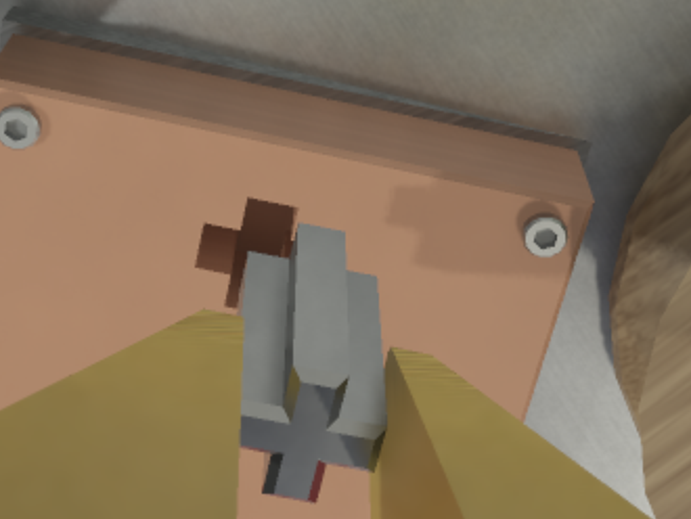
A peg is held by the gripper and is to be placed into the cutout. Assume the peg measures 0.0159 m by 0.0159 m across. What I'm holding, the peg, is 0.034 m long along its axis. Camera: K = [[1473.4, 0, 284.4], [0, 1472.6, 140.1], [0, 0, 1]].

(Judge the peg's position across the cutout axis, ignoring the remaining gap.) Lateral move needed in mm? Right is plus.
-6 mm

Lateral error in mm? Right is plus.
6 mm

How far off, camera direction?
8 mm too close to the camera.

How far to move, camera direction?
8 mm away from the camera.
